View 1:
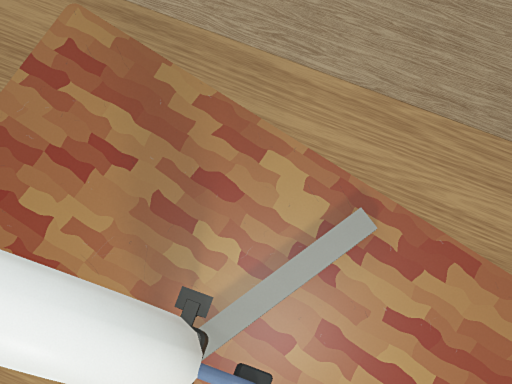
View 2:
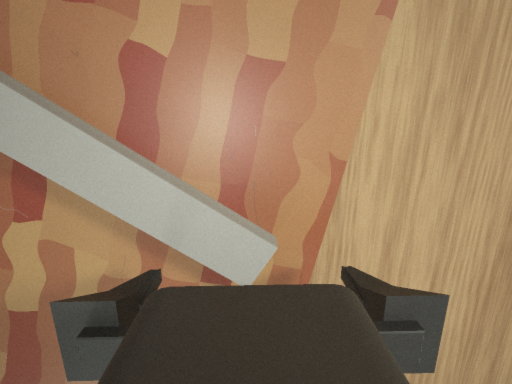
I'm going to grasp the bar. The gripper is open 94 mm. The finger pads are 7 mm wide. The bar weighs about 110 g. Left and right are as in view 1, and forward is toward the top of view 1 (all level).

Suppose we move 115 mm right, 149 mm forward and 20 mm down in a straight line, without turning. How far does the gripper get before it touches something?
About 49 mm
